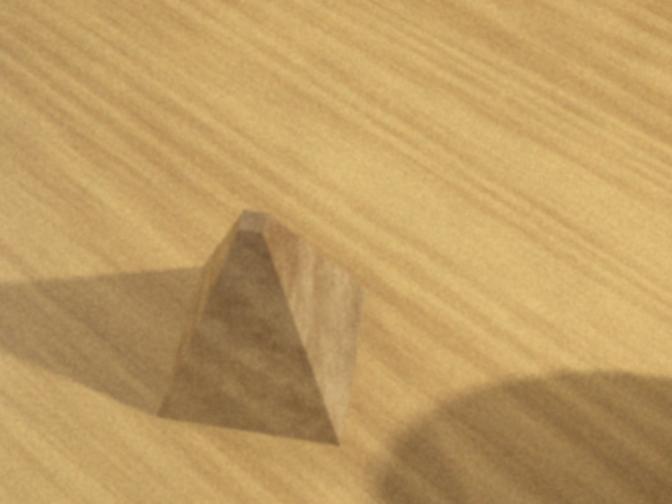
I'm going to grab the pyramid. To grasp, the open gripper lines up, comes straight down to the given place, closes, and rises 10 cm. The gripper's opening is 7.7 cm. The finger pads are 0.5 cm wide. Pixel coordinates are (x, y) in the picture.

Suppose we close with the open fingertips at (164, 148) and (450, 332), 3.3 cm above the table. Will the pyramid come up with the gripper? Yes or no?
No
